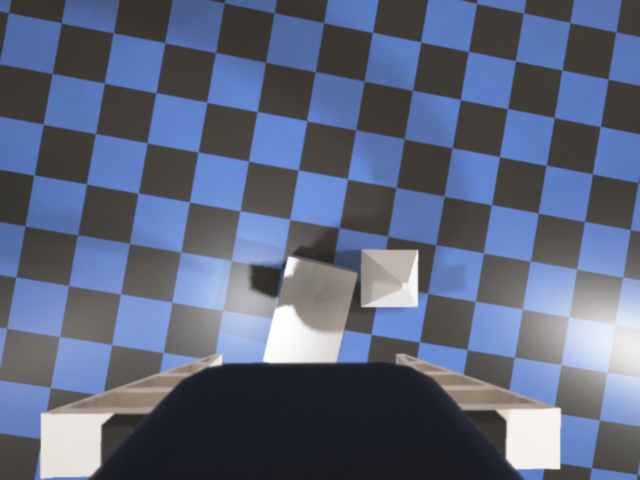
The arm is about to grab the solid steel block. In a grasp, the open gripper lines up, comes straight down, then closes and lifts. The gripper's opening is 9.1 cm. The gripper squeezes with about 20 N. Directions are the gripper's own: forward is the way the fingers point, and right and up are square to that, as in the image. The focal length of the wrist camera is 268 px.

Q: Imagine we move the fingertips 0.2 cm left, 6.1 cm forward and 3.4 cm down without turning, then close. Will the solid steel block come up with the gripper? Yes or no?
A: No

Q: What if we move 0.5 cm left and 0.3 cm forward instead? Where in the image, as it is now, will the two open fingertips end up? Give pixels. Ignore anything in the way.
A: [214, 356] and [385, 356]

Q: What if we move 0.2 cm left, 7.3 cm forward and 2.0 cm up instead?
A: [250, 293] and [365, 293]

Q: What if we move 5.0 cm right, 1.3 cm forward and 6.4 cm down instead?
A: [317, 461] and [473, 459]

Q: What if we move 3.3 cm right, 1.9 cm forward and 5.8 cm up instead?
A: [290, 246] and [441, 248]

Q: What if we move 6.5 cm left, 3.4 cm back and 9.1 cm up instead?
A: [23, 163] and [262, 168]

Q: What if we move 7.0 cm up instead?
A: [223, 224] and [397, 226]

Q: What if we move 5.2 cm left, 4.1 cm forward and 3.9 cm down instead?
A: [161, 391] and [299, 390]
